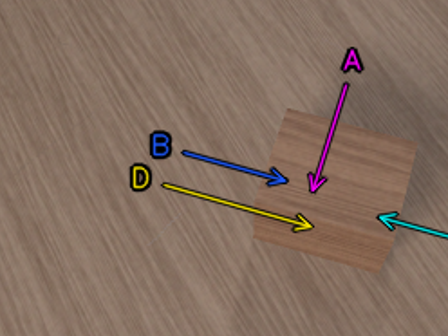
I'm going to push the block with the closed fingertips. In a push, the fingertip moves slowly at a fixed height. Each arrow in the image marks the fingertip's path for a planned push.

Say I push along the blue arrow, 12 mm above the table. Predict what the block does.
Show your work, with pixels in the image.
The push goes from (183, 152) to (284, 180).
In the image, it goes mostly right.
The center of mass is at (333, 191).
The push's line passes through the center of mass.
Pushing right, through the center of mass, slides it with almost no turn.
Answer: It slides along with almost no turn.
